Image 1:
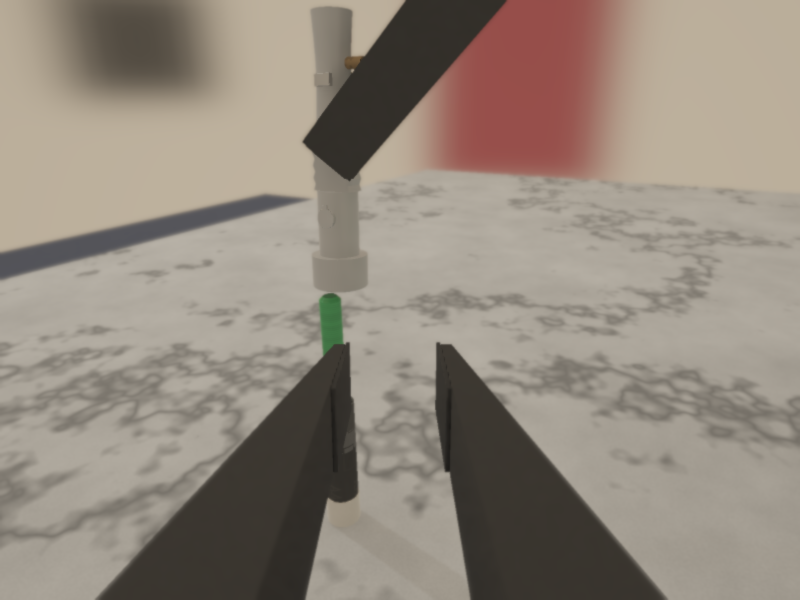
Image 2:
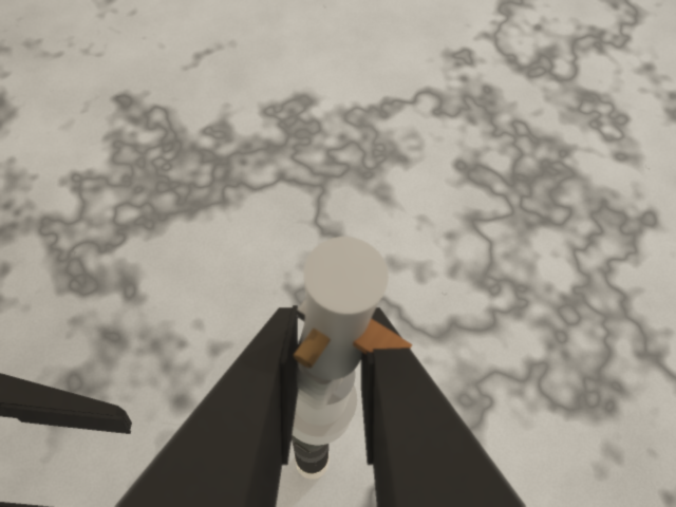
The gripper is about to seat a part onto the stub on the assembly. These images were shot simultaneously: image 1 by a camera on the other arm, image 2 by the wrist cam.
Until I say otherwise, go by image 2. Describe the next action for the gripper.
Swing the part's top 3.3 deg left, pivoting on its bottom. Move the part 2.6 mm left and 3.5 mm up in the image. Then slide it straight on.
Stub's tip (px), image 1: (329, 295)
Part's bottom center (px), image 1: (340, 284)
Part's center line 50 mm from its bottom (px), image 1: (334, 113)
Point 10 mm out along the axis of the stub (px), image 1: (327, 264)
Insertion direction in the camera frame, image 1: [0.01, 0.93, 0.37]
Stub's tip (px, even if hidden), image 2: (307, 397)
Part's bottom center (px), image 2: (317, 408)
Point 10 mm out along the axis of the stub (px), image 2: (306, 385)
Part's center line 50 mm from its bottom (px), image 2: (332, 338)
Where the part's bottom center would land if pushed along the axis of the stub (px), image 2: (317, 411)
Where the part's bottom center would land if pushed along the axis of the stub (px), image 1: (341, 292)
